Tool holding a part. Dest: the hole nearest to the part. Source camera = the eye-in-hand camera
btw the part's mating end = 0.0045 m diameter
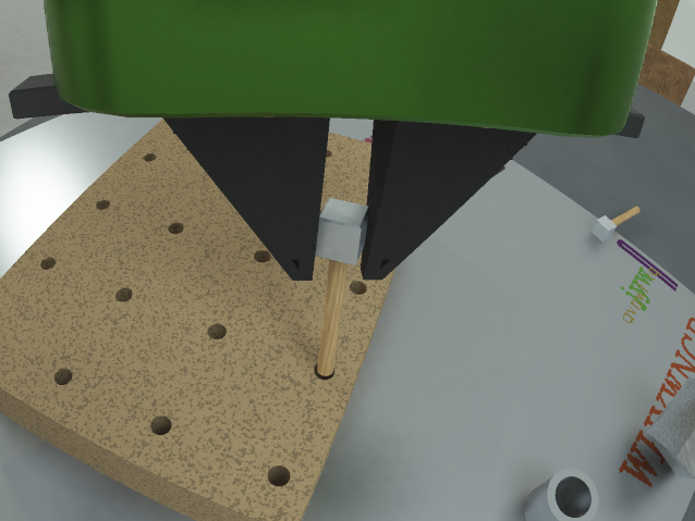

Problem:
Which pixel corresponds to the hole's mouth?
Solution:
(324, 370)
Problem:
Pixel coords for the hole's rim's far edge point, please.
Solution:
(326, 362)
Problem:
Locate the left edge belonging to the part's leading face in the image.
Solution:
(317, 368)
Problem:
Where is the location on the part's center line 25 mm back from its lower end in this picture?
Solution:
(333, 306)
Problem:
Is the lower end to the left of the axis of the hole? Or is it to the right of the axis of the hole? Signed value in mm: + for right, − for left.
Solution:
0.2
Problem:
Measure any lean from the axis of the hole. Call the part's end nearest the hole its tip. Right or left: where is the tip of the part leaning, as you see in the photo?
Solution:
right
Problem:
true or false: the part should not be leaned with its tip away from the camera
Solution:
false
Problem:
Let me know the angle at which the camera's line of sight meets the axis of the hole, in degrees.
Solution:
31
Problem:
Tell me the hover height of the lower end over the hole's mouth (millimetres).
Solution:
0.5
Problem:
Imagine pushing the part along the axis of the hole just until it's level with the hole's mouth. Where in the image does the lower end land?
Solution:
(324, 371)
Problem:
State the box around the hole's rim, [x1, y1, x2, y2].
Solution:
[314, 362, 334, 379]
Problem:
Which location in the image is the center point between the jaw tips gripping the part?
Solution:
(336, 274)
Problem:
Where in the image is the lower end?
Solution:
(325, 370)
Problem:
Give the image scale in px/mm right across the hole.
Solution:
3.5
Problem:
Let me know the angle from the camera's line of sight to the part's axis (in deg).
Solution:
41
